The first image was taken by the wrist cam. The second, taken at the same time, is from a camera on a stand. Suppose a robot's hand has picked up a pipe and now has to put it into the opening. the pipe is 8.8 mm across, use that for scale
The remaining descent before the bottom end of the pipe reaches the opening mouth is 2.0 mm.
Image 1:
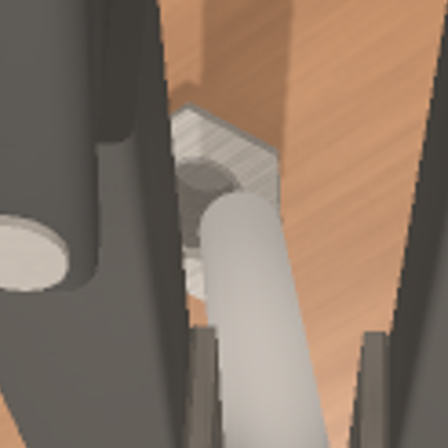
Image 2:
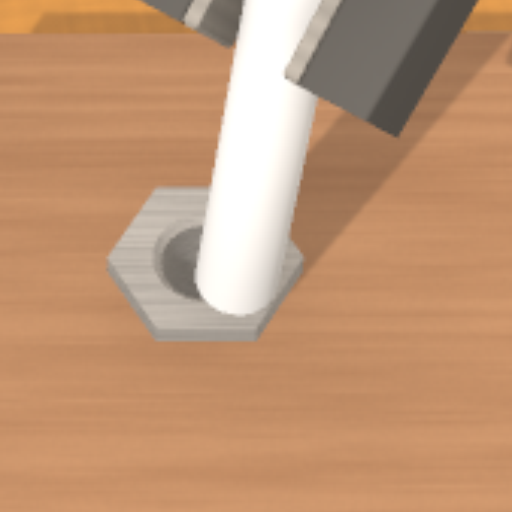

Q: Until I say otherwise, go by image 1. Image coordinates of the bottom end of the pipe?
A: (240, 232)
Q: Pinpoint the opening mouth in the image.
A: (195, 209)
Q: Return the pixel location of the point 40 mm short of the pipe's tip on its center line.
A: (269, 420)
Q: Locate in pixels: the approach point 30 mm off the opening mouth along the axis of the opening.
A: (171, 329)
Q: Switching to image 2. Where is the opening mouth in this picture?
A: (205, 257)
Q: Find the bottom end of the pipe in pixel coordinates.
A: (236, 278)
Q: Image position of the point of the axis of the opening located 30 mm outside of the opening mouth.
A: (209, 85)
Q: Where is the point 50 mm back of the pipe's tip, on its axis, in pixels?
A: (288, 13)
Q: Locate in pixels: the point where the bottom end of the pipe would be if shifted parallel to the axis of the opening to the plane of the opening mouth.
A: (236, 289)
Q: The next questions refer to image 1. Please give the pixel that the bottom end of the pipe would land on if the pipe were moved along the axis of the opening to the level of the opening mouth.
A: (241, 225)
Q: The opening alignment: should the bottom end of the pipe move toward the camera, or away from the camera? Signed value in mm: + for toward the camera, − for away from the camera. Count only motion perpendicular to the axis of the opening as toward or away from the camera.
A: 0.8
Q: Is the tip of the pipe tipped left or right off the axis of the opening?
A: Left
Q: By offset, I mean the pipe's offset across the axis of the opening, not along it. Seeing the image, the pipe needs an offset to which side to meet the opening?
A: The left
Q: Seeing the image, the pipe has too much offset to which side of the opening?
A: The right
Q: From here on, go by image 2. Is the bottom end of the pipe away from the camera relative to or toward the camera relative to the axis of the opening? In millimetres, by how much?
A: Toward, 4.0 mm
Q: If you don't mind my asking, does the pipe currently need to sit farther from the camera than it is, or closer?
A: farther
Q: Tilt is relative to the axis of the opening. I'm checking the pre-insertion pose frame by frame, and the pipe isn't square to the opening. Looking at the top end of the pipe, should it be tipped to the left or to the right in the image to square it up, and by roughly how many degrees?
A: To the left, about 5°
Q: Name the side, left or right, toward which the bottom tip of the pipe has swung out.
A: left
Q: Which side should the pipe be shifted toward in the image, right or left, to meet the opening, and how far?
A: Left, 3.4 mm
